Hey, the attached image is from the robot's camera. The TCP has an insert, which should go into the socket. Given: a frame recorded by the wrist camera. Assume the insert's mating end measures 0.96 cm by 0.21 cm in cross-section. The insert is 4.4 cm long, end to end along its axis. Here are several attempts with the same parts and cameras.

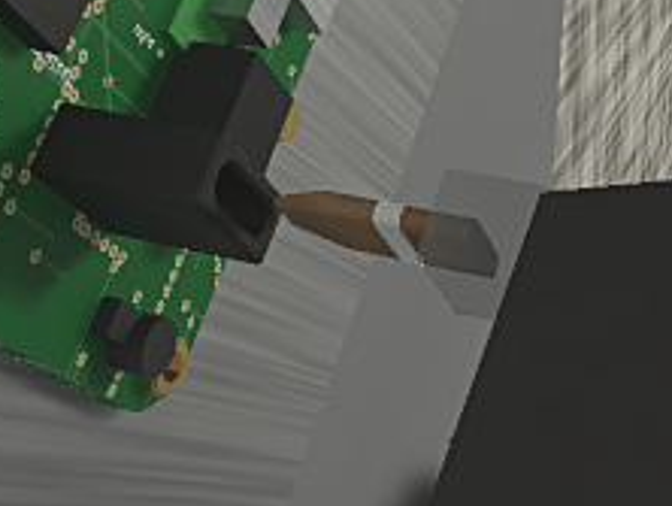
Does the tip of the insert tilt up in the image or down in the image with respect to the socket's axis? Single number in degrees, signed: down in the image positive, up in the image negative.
0
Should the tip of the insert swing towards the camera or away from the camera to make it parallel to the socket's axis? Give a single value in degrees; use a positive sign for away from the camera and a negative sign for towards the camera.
0
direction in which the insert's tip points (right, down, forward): [-0.95, -0.16, 0.26]

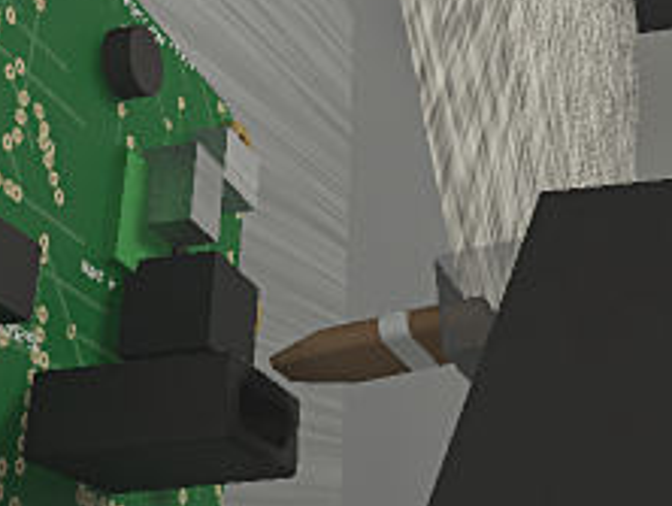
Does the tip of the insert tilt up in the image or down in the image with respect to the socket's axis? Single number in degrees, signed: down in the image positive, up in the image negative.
6
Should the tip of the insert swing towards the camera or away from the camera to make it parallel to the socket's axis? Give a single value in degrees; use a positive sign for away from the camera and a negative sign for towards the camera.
0
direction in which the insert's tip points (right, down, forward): [-0.97, 0.22, 0.11]

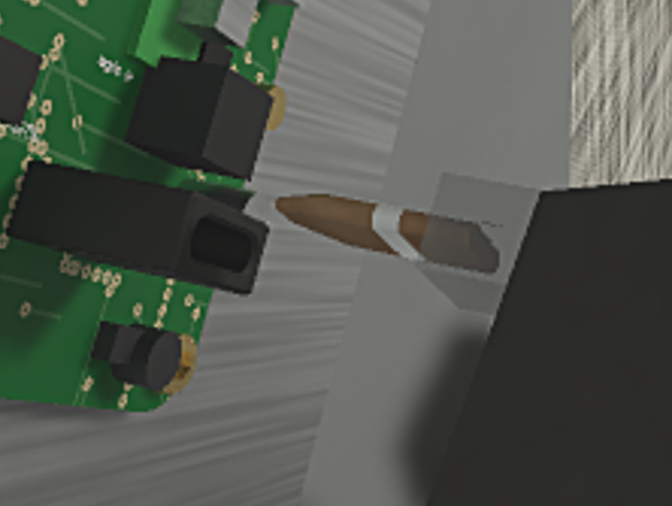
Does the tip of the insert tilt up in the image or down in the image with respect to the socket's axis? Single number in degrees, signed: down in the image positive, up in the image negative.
0
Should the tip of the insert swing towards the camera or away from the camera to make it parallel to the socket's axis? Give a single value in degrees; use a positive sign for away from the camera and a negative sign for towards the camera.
0
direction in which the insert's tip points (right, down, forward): [-0.95, -0.16, 0.26]

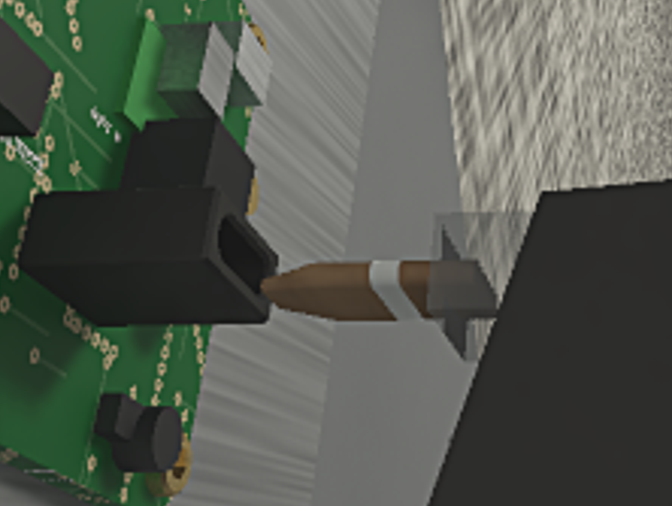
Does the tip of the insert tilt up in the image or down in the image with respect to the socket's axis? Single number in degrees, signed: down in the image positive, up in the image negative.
0
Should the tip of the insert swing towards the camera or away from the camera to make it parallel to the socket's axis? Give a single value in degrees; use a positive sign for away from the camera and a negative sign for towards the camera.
0
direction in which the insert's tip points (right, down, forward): [-0.99, 0.04, 0.15]

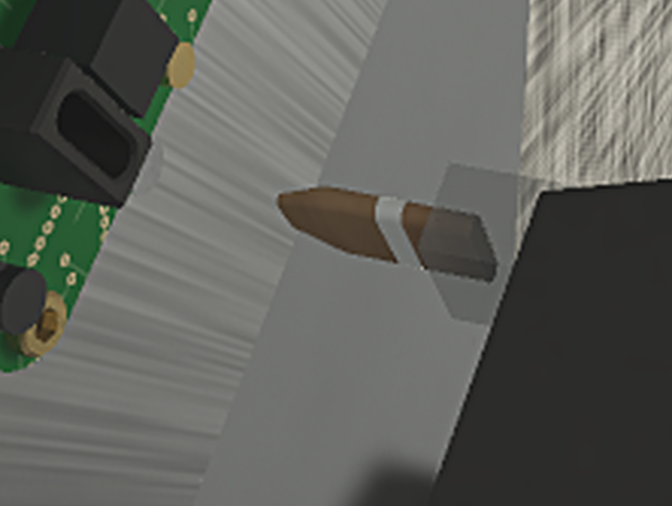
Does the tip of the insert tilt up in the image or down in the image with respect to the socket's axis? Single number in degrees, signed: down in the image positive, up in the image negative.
0
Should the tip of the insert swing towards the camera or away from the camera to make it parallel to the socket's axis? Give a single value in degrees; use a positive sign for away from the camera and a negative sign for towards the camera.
0
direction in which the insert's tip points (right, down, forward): [-0.95, -0.16, 0.26]

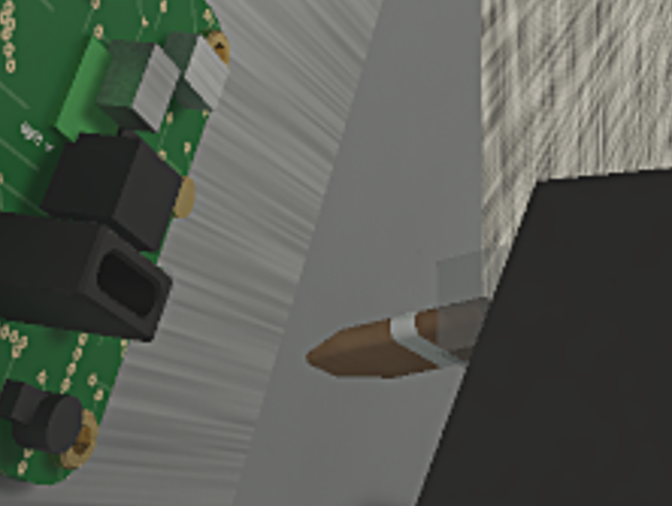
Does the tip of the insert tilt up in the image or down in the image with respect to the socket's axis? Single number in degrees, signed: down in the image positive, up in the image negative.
18
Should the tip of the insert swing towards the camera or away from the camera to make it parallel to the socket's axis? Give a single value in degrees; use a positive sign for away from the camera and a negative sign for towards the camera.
-11
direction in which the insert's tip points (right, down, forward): [-0.91, 0.25, 0.34]
